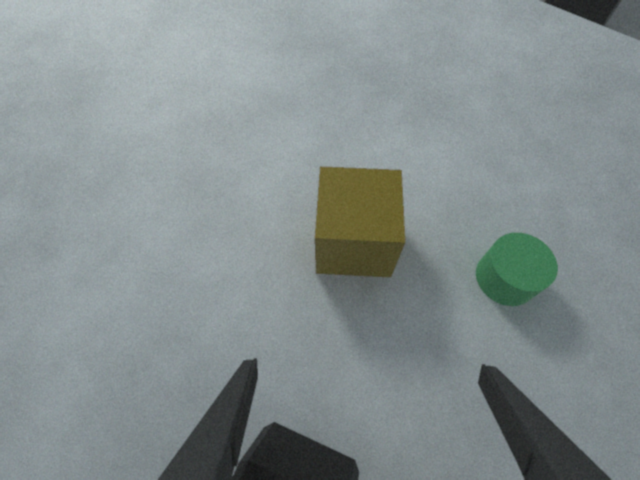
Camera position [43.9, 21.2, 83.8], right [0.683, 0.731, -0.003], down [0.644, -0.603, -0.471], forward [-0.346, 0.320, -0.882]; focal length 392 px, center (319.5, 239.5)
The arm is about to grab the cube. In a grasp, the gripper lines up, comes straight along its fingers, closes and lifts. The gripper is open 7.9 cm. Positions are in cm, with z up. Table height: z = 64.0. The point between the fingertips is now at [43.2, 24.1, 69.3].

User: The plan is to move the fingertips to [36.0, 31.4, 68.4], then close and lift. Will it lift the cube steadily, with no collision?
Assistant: No

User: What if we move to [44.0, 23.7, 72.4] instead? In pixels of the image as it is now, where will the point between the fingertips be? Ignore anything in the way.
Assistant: [390, 383]

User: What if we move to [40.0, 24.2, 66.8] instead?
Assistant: [312, 324]

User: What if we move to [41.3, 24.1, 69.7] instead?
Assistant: [331, 328]
